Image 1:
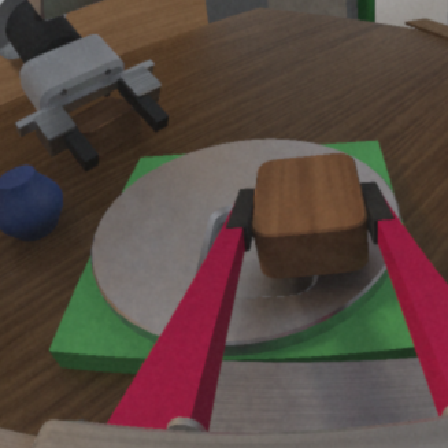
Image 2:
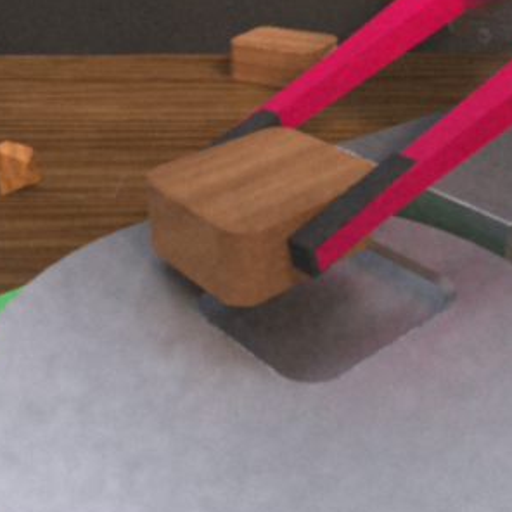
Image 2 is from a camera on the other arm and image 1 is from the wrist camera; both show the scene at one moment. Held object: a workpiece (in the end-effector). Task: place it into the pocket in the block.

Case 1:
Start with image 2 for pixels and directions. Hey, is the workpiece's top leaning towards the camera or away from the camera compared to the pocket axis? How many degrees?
Towards, 2°

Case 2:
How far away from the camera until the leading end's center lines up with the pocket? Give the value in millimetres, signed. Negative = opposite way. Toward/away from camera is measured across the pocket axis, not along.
-14.9

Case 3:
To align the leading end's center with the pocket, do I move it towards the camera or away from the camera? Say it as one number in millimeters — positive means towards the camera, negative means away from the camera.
14.9
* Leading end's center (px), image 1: [312, 232]
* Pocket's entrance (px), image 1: [258, 244]
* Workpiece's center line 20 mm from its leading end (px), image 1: [307, 189]
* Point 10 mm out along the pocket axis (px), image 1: [254, 224]
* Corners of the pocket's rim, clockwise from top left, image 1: [215, 208], [310, 202], [314, 290], [196, 295]
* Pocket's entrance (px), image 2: [322, 292]
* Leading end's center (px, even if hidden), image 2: [261, 242]
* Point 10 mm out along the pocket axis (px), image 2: [325, 256]
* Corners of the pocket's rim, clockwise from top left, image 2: [183, 294], [333, 225], [463, 290], [307, 388]
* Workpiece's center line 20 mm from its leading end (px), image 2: [263, 171]
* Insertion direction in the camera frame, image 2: [0.02, 0.87, 0.49]
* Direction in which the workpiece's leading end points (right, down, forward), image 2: [0.01, 0.85, 0.52]
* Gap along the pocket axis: 4.2 mm
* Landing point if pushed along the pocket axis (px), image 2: [261, 256]
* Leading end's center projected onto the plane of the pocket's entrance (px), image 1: [313, 240]
